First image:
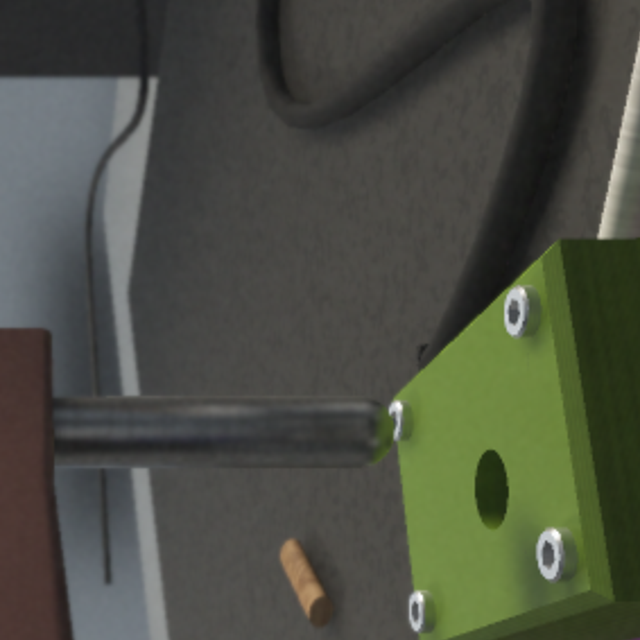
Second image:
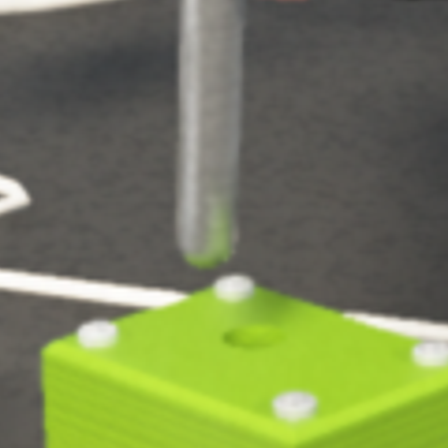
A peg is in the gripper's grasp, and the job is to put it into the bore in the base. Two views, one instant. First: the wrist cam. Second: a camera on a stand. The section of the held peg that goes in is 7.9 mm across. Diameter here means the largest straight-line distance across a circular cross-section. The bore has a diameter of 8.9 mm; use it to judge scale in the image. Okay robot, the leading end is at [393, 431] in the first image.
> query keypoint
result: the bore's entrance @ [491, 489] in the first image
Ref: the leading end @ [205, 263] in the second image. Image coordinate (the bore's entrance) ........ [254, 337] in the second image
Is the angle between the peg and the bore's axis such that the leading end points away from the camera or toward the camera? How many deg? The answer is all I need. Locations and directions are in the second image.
away, 7°
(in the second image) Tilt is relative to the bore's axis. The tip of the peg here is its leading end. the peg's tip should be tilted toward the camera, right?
yes
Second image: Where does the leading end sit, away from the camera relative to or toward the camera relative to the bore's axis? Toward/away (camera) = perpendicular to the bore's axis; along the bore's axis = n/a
toward
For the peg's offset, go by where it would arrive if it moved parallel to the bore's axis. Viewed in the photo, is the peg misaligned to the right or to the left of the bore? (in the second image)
Left
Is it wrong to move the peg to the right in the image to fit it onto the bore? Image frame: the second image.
No
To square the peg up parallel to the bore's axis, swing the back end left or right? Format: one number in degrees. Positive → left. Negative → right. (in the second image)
2
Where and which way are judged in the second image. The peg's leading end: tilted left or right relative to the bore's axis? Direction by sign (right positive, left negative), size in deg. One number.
-2
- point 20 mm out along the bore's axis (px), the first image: [312, 494]
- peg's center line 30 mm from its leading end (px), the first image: [117, 432]
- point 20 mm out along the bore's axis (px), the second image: [253, 192]
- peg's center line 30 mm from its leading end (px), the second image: [211, 45]
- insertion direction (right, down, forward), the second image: [0.06, 0.87, 0.49]
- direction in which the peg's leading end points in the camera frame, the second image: [0.03, 0.80, 0.60]
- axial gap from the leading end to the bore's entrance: 11.2 mm
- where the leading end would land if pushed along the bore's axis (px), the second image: [207, 344]
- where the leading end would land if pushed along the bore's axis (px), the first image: [493, 429]
